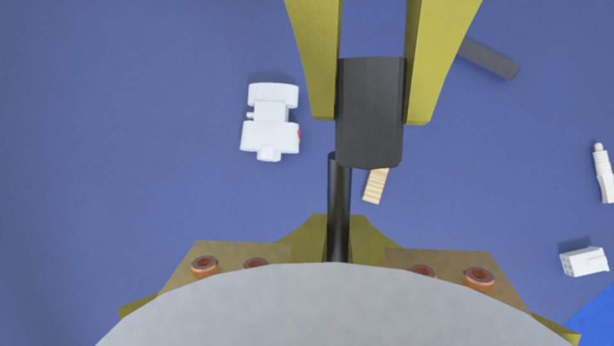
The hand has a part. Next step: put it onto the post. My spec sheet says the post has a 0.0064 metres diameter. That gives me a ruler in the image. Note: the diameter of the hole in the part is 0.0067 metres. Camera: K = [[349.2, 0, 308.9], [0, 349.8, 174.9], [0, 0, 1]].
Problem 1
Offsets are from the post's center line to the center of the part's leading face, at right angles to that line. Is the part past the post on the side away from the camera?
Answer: No

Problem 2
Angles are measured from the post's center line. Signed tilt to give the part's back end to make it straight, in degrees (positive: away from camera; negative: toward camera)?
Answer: -13.2°

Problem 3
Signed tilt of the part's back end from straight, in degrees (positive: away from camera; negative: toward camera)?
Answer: +13.2°

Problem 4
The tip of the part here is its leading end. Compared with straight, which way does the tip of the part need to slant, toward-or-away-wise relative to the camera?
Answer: Away from the camera

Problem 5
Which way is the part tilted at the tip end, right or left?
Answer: Right

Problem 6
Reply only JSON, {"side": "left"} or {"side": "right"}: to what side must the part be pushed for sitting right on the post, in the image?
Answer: {"side": "left"}

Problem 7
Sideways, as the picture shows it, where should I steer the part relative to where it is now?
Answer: Further left

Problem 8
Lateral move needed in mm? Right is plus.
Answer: -6.7 mm
